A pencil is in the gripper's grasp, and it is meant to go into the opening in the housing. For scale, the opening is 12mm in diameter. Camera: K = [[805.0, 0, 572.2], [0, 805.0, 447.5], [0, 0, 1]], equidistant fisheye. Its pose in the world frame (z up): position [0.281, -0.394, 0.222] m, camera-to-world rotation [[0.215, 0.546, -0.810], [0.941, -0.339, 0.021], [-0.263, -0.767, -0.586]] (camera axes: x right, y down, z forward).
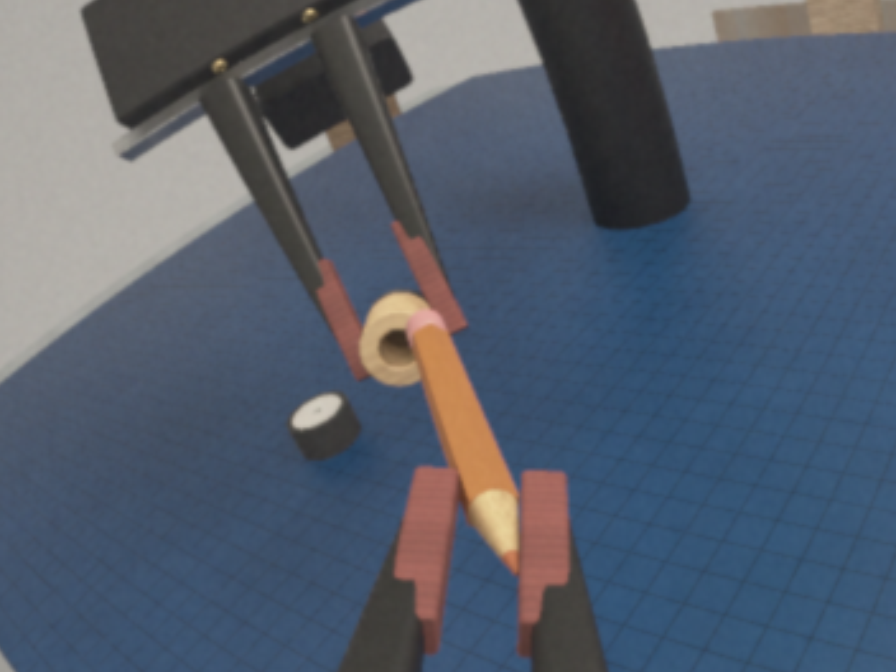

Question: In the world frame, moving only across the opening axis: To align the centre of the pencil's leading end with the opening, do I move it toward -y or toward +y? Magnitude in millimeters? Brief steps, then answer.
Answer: Move to the right ≈ -6.6 mm, along [0.08, 0.90, -0.43]
Move away from the viewer ≈ 11.4 mm, along [0.16, -0.44, -0.88]
y: -6.6 × 0.9 + 11.4 × -0.44 = -11.0 mm
Answer: 11.0 mm -y

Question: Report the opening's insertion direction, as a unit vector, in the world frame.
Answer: [-0.98, 0.00, -0.18]

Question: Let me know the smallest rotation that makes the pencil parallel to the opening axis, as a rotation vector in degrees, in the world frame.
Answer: [1, -9, -5]

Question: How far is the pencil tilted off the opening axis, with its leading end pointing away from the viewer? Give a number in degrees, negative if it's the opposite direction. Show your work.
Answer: Leading end at (424, 326)
50 mm back along its center line: (455, 409)
If it were straight, that would be at (422, 387)
The difference has a component of 21.3 px away from the viewer
At about 4.39 px/mm, that's 21.3 / 4.39 = 4.9 mm
Its tail end leans asin(4.9 / 50) = 6° that way, so its leading end points toward the viewer
Answer: -6

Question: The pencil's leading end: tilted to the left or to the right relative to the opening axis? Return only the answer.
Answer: Left

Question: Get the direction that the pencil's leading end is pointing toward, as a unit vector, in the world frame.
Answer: [-1.00, -0.09, -0.02]

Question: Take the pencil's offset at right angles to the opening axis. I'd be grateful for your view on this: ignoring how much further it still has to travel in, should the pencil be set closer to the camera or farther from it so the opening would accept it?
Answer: farther

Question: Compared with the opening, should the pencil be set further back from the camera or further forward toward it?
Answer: Further back
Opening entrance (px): (398, 349)
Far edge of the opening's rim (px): (397, 368)
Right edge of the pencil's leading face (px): (439, 326)
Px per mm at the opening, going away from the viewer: 3.3
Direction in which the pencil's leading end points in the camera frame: [-0.29, -0.49, 0.82]
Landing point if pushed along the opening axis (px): (424, 313)
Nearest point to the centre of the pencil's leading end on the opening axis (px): (396, 364)
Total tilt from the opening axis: 10°
